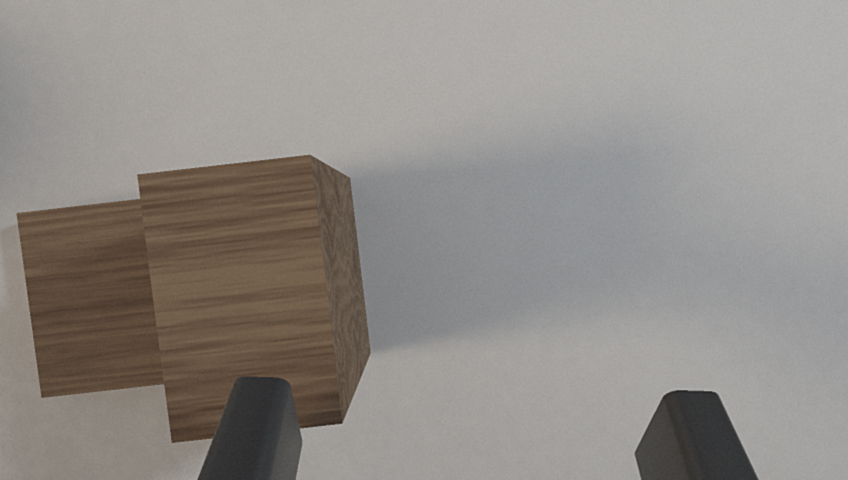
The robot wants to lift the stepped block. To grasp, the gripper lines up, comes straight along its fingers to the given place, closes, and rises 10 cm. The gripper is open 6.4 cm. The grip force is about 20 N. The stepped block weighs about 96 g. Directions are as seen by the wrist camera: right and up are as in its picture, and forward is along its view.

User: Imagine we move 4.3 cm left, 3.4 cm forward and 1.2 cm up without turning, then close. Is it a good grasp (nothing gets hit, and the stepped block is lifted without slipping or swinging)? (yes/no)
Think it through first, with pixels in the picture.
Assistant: Open fingertips: (146, 325) and (415, 333)
Their height above the table: 4.3 cm
Way in: clear.
The fingers overlap it by 3.0 cm from their tips.
Width at the pads: 3.7 cm
Once gripped, the pads press on it head-on.
Weight: about 96 g
Center of mass: (244, 285)
The pads can hold that.
Answer: yes
